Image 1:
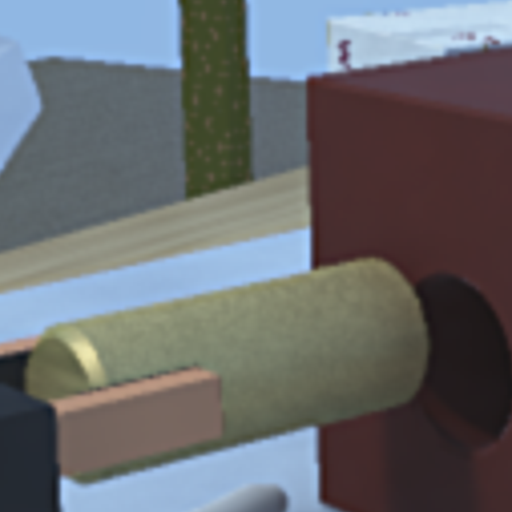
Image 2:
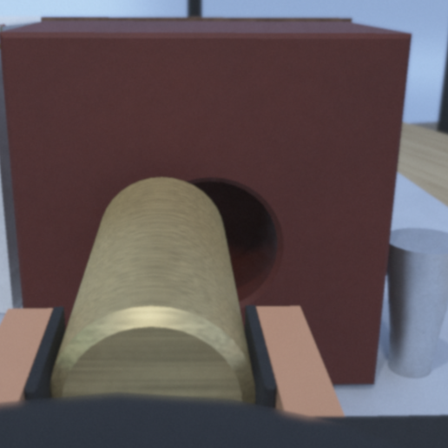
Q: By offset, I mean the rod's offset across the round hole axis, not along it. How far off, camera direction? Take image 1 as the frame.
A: 9 mm too far from the camera.
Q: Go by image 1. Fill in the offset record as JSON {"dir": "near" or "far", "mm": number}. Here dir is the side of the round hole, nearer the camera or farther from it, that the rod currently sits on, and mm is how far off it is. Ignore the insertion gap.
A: {"dir": "far", "mm": 9}
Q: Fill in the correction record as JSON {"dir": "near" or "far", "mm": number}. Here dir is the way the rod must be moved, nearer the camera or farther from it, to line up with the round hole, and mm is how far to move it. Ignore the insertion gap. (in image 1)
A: {"dir": "near", "mm": 9}
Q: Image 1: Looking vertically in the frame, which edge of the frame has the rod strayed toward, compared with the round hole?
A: The top edge
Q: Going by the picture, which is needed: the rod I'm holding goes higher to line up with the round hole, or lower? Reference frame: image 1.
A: lower
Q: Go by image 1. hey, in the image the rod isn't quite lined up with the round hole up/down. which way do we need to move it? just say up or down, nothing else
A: down
